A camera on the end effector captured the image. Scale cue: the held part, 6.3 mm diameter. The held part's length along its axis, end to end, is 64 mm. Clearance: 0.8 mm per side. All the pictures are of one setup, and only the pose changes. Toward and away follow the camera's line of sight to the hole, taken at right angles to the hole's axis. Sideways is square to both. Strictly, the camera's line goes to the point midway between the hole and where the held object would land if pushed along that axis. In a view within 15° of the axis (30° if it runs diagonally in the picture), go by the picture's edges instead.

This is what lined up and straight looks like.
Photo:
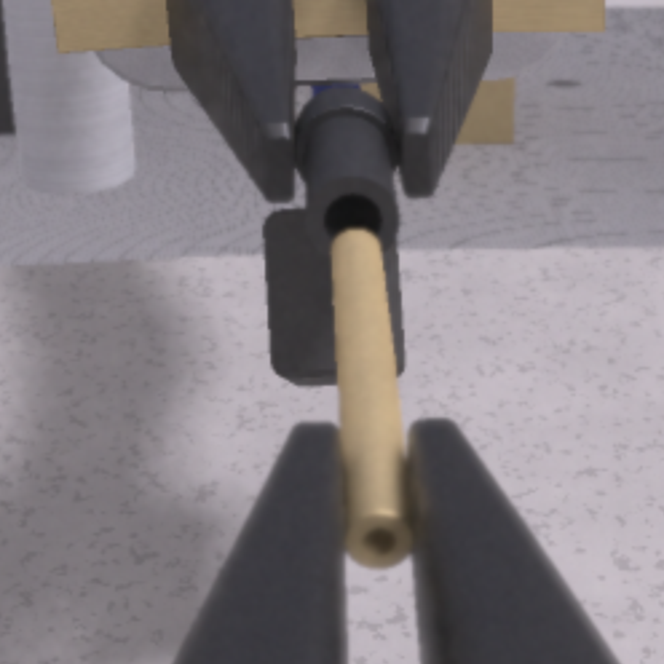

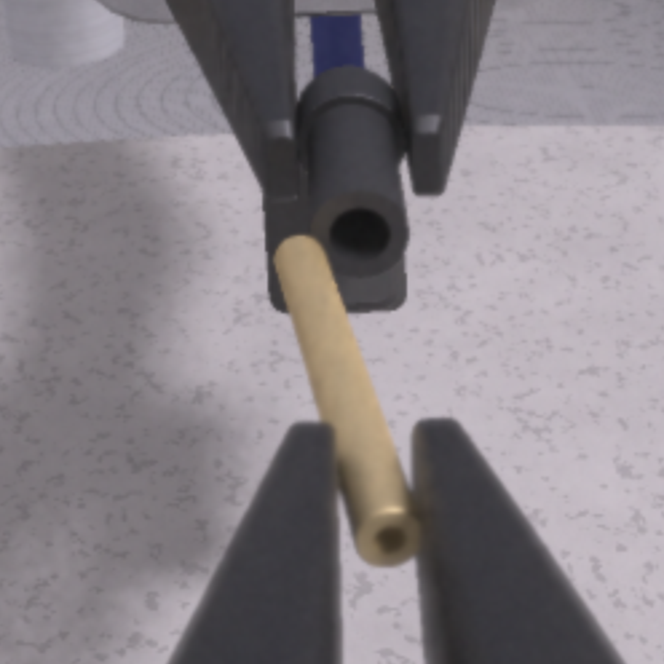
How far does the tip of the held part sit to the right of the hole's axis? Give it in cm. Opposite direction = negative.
-0.78
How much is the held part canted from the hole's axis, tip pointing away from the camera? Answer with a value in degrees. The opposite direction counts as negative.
+7.3
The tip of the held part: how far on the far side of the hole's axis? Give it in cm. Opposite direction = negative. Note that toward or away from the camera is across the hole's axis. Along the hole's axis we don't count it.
+0.23

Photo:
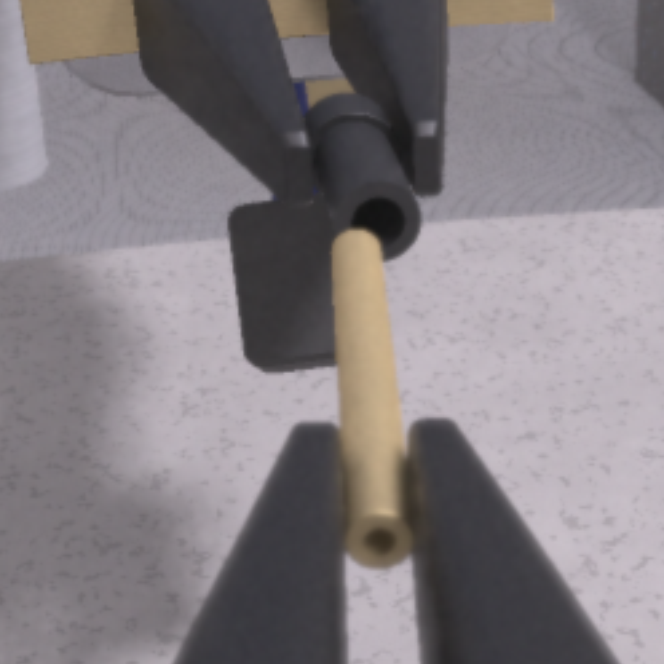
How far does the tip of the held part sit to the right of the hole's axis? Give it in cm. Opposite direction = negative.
-0.42
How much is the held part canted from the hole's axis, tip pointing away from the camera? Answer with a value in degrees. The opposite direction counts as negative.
+2.7
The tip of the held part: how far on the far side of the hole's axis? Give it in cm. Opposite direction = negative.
-0.72
